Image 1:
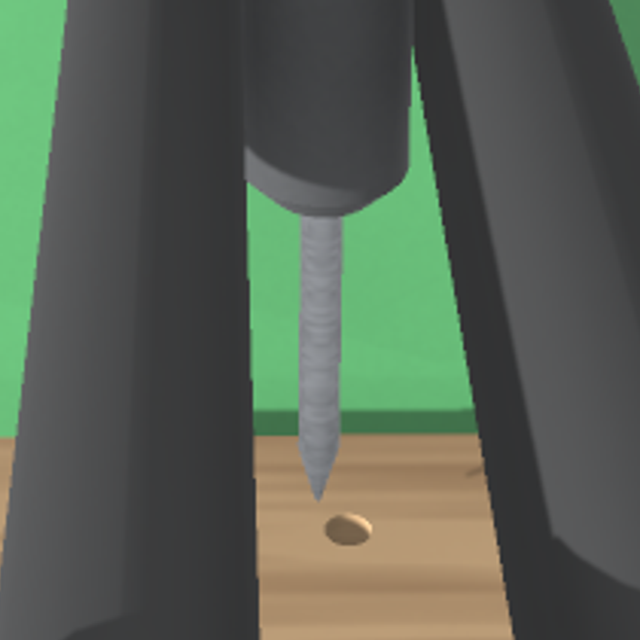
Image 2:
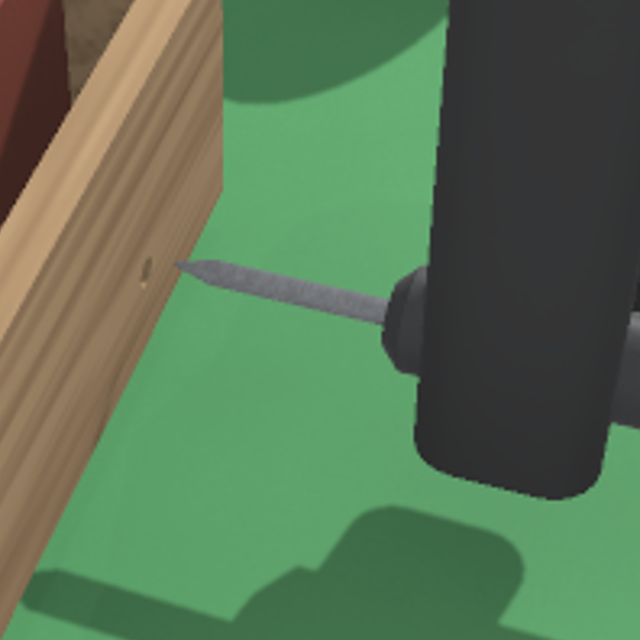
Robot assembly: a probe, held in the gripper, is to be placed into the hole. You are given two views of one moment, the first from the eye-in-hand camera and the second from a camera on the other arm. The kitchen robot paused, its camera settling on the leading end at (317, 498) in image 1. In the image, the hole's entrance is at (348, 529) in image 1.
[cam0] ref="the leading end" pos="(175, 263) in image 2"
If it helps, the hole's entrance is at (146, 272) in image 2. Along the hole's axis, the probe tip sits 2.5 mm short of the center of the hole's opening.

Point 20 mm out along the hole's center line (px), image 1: (348, 260)
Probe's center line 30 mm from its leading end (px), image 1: (323, 86)
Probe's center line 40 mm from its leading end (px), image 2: (562, 353)
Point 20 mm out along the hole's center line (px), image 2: (334, 315)
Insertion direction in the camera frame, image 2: [-0.93, -0.24, 0.30]
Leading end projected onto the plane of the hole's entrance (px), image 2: (152, 258)
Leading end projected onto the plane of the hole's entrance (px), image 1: (317, 531)

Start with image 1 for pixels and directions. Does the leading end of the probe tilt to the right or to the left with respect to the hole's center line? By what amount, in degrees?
Left, 1°

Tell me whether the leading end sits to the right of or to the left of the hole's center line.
Left

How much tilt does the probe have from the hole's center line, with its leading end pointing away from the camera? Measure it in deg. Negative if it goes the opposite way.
0

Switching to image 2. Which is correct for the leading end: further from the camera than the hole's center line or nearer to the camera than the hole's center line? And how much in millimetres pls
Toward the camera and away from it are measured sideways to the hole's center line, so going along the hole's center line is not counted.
Further, 1 mm

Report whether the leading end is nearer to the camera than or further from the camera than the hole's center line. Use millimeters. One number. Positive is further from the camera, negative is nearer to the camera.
+1
